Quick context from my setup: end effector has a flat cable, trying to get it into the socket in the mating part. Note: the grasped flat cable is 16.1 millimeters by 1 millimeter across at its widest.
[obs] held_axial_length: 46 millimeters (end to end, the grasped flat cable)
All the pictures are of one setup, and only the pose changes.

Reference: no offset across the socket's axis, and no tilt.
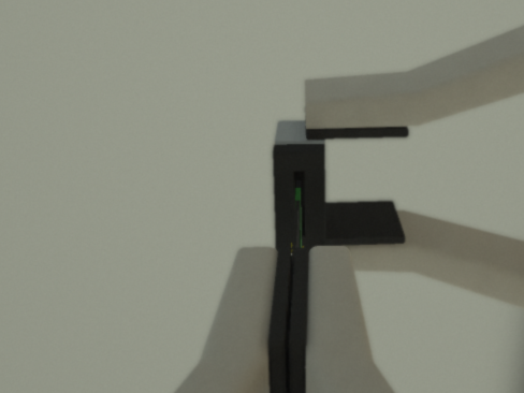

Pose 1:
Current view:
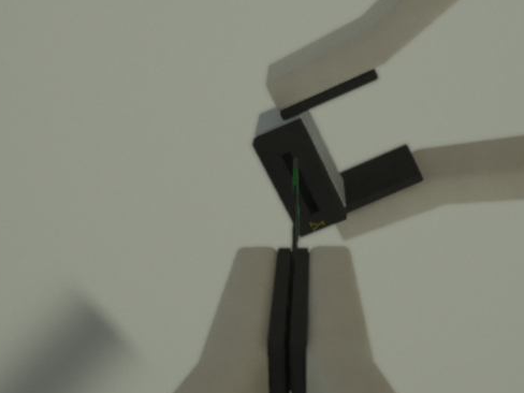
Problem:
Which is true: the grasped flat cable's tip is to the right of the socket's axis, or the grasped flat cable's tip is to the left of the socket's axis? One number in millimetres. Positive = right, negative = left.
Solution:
-0.9
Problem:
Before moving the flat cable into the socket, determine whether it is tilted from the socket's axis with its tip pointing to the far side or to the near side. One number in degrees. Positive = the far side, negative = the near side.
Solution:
-12
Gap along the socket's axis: 4.3 mm

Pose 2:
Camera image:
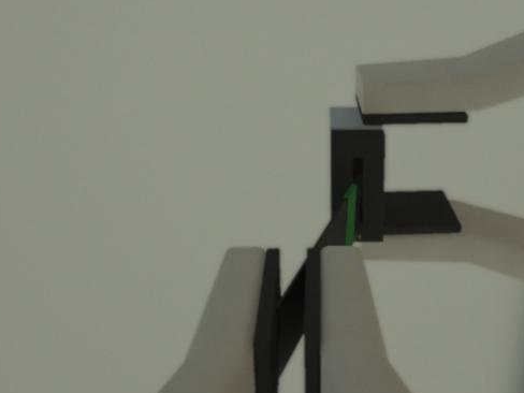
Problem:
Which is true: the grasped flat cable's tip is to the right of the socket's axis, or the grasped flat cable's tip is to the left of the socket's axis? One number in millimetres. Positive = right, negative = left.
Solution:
-0.4
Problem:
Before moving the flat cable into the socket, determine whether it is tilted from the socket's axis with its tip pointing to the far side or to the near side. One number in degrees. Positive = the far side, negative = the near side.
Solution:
-2
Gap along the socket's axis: 2.3 mm

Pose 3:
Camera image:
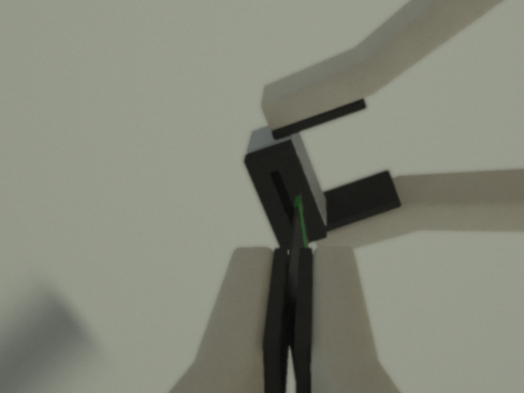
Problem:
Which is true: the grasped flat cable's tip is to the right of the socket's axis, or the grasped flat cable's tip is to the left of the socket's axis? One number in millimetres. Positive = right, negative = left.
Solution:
4.7
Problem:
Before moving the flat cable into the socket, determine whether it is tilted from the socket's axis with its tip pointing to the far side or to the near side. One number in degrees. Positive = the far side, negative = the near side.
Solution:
4
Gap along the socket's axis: 11.0 mm
